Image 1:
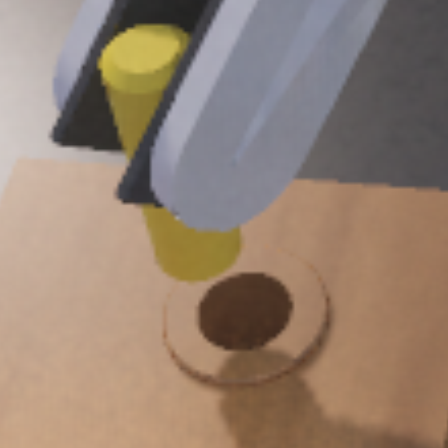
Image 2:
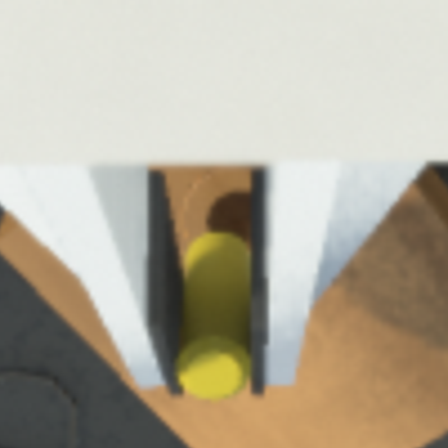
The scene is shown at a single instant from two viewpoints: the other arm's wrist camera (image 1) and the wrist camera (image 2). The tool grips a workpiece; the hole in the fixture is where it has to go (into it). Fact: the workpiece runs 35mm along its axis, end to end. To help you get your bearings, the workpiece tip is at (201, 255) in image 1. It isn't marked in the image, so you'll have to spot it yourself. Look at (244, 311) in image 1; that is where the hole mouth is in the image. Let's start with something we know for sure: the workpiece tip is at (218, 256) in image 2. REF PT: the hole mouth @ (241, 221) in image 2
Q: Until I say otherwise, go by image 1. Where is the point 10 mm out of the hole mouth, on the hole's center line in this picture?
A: (231, 258)
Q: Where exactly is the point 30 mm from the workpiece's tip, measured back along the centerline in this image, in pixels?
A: (153, 80)
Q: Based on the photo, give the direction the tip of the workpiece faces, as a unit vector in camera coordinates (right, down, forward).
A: [0.14, 0.75, 0.65]
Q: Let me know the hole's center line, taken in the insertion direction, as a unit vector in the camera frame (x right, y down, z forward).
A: [0.14, 0.75, 0.65]
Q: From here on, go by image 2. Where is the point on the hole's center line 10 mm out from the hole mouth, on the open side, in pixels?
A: (241, 248)
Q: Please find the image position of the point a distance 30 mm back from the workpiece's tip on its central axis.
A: (214, 355)
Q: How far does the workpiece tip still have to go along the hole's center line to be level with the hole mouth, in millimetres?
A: 9 mm
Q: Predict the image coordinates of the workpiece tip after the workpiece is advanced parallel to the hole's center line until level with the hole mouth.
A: (219, 231)
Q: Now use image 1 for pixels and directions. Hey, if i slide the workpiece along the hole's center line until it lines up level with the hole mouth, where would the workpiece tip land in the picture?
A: (214, 302)
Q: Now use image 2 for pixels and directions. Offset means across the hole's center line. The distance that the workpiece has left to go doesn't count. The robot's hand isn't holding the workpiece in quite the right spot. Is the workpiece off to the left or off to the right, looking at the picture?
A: It's off to the left.
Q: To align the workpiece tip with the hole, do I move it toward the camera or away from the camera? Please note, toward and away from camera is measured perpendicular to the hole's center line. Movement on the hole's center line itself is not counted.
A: Toward
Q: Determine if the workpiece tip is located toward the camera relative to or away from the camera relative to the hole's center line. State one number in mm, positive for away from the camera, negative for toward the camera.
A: 2
